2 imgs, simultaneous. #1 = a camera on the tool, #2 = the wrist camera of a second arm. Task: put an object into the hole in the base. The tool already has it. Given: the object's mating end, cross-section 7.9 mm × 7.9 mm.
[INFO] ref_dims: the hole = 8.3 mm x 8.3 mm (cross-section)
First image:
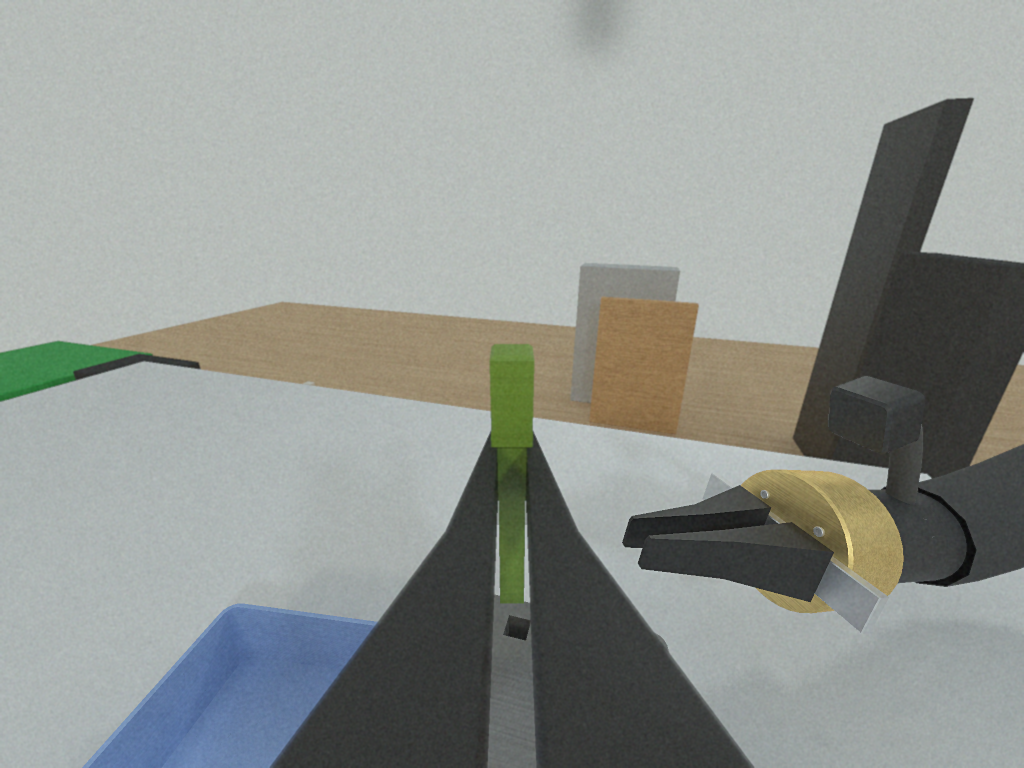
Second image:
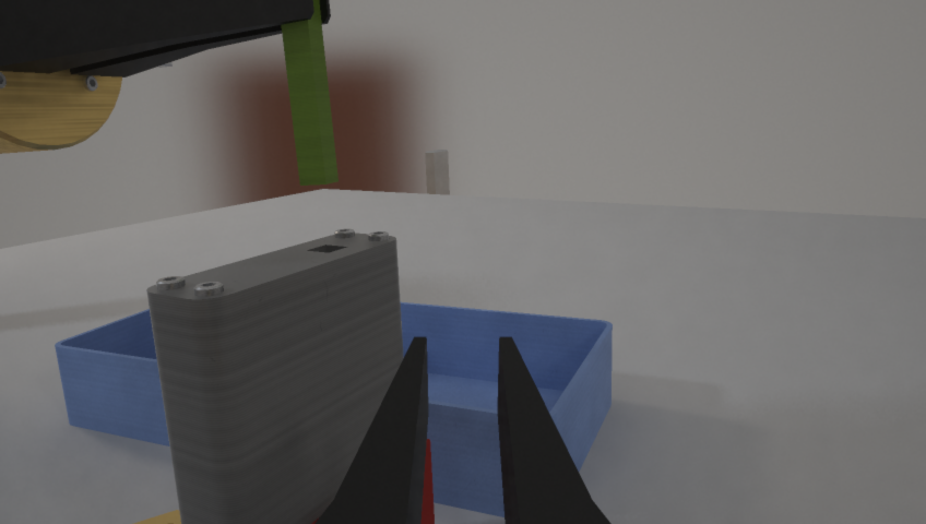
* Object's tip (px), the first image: (511, 593)
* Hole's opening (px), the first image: (517, 627)
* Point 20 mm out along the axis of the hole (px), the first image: (518, 584)
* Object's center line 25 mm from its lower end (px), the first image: (511, 535)
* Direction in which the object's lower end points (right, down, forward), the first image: [0.00, 0.92, 0.40]
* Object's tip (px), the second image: (319, 183)
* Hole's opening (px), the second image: (327, 248)
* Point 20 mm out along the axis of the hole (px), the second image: (321, 177)
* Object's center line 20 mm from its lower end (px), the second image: (311, 110)
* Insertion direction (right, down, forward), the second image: [0.04, 0.97, 0.23]
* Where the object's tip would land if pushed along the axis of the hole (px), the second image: (325, 246)
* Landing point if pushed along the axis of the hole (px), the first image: (511, 631)

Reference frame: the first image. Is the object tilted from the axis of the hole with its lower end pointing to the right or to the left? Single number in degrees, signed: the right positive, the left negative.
1

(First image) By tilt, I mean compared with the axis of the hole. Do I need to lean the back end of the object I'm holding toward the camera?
No.

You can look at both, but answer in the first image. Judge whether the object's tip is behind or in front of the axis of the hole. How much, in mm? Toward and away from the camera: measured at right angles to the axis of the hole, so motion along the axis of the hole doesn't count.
2 mm in front

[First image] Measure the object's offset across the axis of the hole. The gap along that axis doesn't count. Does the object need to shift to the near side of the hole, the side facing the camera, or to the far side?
far

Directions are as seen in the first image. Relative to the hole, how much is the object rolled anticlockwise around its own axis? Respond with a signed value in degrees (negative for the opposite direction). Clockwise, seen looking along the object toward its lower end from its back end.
15

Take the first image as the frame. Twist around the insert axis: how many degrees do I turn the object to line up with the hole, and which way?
15°, clockwise

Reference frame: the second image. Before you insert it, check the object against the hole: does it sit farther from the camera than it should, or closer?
Farther

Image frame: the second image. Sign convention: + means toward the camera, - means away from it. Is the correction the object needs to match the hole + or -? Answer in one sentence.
The correction is +.
